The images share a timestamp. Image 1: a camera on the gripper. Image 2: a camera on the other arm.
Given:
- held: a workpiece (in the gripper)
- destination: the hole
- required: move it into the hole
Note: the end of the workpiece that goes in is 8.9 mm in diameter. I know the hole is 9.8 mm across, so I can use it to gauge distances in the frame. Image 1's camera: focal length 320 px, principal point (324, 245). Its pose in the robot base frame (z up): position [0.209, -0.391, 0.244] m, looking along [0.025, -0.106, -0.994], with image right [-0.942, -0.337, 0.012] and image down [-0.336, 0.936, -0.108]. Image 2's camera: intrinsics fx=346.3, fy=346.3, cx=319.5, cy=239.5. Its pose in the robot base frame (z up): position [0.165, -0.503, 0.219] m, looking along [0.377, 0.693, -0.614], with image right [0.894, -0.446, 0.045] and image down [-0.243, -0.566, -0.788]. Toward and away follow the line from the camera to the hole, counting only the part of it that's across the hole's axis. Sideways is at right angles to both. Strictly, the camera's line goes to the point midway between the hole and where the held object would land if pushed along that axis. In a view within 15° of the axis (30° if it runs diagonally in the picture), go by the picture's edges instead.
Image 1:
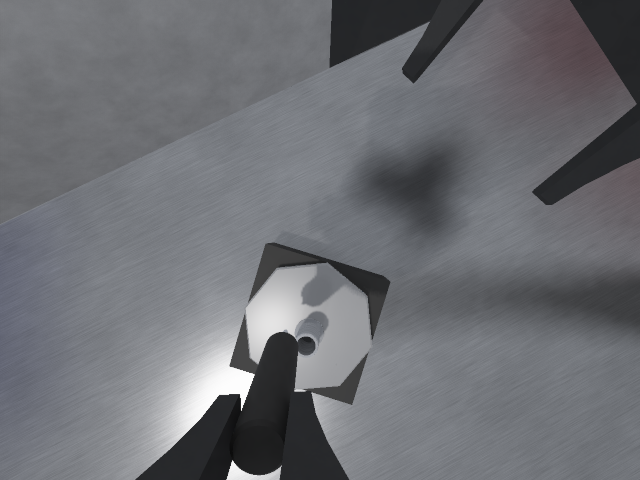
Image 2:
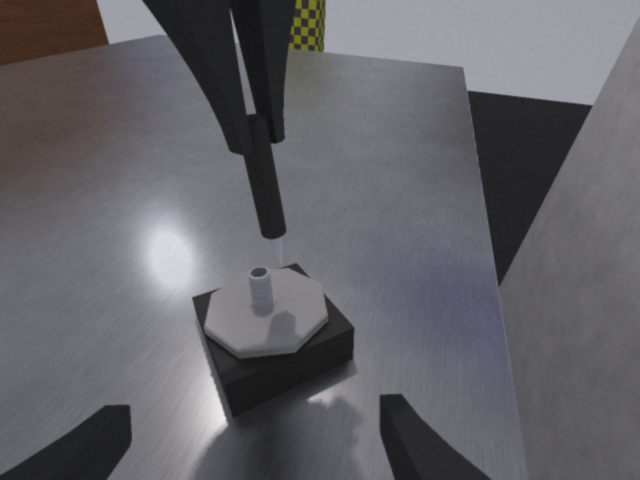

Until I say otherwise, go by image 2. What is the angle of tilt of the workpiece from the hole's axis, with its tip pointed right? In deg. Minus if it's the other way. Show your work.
Tip at (280, 263)
50 mm back along its center line: (263, 182)
If it were straight, that would be at (272, 181)
The difference has a component of 8.5 px left
At about 2.0 px/mm, that's 8.5 / 2.0 = 4.2 mm
Its back end leans asin(4.2 / 50) = 5° that way, so its tip points right
Answer: 5
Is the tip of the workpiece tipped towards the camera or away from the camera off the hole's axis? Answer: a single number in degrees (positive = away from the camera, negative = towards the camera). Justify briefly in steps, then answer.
Tip at (280, 263)
50 mm back along its center line: (263, 182)
If it were straight, that would be at (272, 181)
The difference has a component of 0.2 px towards the camera
At about 0.73 px/mm, that's 0.2 / 0.73 = 0.3 mm
Its back end leans asin(0.3 / 50) = 0° that way
Answer: 0
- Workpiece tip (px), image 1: (285, 331)
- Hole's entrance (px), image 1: (306, 345)
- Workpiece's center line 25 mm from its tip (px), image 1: (281, 351)
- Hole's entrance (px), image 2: (258, 272)
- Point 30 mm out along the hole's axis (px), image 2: (252, 227)
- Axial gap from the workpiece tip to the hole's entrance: 5.8 mm
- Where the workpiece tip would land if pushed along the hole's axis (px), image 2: (281, 271)
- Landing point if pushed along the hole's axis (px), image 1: (287, 327)
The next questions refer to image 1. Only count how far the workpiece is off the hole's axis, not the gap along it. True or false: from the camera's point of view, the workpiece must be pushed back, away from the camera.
True
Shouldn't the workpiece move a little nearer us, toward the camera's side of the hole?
No
